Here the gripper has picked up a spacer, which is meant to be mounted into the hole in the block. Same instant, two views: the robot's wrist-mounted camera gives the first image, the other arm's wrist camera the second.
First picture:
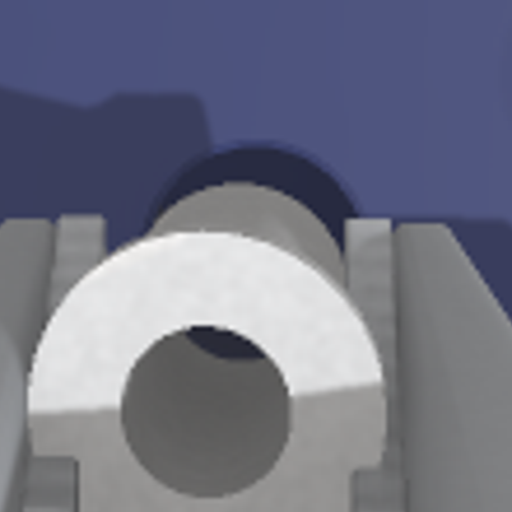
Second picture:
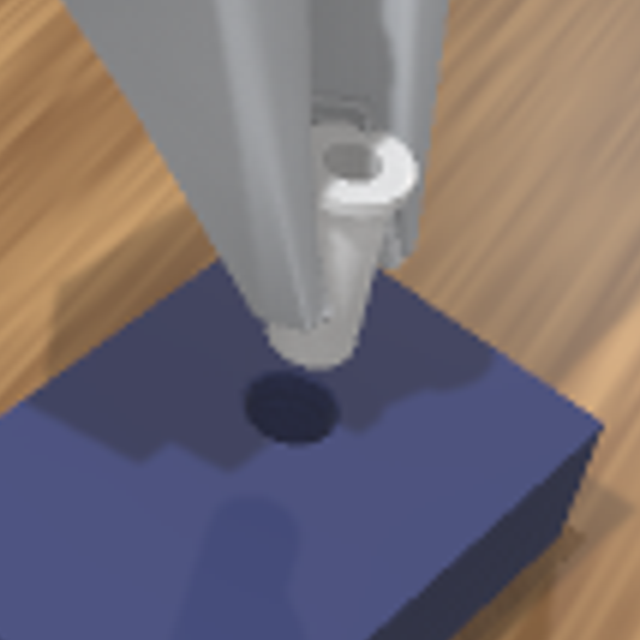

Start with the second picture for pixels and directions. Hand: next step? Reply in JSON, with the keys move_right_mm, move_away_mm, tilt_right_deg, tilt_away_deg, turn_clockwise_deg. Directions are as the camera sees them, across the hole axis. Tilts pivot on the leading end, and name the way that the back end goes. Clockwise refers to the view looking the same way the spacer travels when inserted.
{"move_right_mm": -0.2, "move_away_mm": -0.7, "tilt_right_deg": 1, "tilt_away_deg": -2, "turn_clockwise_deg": 0}
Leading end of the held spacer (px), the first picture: x=239, y=292
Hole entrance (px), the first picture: x=256, y=256
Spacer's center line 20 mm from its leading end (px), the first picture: x=218, y=366
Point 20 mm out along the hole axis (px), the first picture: x=251, y=307
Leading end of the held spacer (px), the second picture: x=311, y=336
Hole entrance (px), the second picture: x=291, y=406
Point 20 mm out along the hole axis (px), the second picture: x=317, y=305
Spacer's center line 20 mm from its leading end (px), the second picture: x=338, y=222
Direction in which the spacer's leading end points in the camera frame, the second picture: [-0.09, 0.72, 0.68]
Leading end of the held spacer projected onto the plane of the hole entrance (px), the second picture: x=293, y=403
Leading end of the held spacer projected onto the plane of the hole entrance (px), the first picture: x=244, y=259
